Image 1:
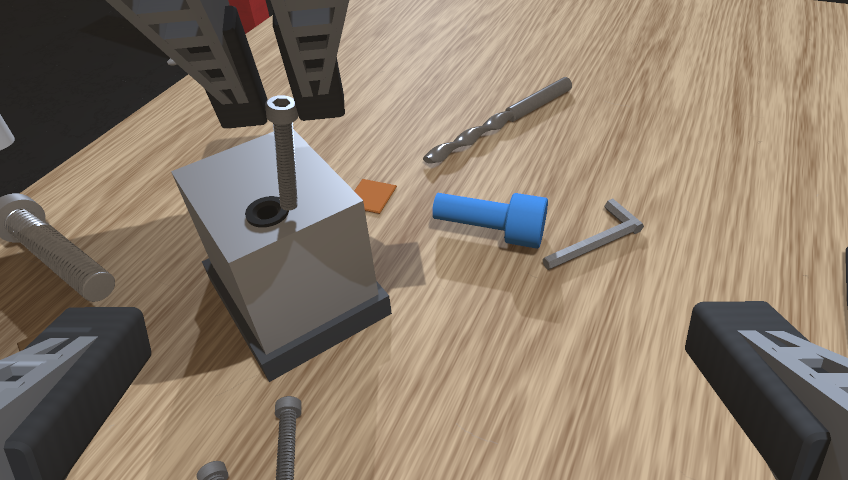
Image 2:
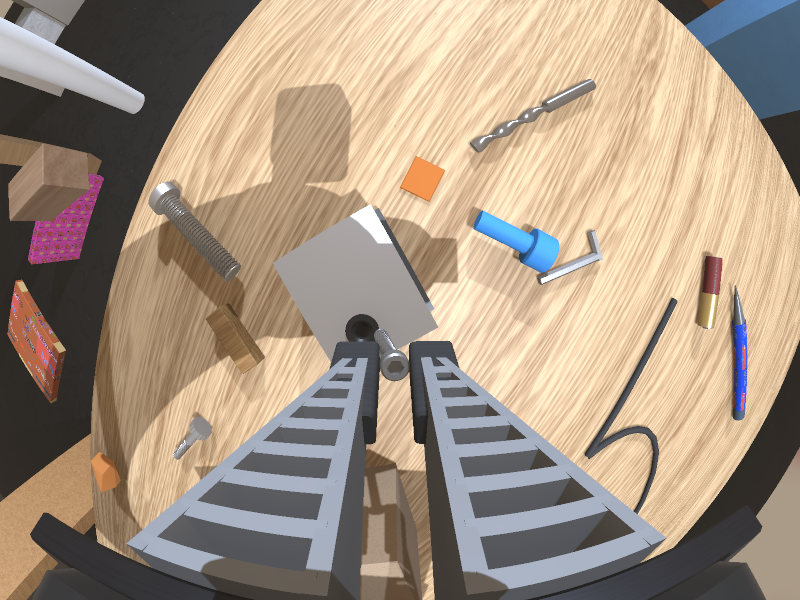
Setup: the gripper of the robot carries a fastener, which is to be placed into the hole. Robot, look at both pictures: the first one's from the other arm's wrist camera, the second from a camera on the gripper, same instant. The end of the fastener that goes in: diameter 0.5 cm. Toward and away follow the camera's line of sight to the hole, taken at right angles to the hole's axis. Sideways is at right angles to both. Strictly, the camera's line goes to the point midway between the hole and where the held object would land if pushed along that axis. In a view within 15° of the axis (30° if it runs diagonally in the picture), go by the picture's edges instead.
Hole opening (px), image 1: (266, 209)
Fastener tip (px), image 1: (288, 205)
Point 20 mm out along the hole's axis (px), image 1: (248, 152)
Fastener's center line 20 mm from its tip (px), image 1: (284, 146)
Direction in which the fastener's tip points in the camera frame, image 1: [-0.10, 0.72, 0.68]
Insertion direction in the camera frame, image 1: [0.05, 0.72, 0.70]
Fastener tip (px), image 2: (380, 335)
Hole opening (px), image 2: (362, 331)
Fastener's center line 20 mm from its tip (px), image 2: (388, 353)
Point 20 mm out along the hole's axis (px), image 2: (355, 348)
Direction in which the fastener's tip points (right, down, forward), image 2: [-0.16, -0.17, 0.97]
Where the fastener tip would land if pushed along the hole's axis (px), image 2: (380, 334)
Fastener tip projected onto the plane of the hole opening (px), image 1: (290, 209)
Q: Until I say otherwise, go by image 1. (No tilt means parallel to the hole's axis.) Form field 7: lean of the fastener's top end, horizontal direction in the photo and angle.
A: Right, 8°
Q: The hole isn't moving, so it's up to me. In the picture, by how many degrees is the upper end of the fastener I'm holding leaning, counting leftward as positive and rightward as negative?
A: -8°
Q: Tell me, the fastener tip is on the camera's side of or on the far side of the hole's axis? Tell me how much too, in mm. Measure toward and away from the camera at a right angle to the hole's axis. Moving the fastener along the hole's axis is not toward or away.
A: 3 mm to the camera's side
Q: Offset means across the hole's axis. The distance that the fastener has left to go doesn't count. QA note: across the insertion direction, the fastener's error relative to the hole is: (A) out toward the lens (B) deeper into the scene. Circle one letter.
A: A
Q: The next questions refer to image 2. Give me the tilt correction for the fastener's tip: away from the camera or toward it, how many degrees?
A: Toward the camera, 2°
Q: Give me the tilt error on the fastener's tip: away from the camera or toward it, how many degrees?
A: Away from the camera, 2°
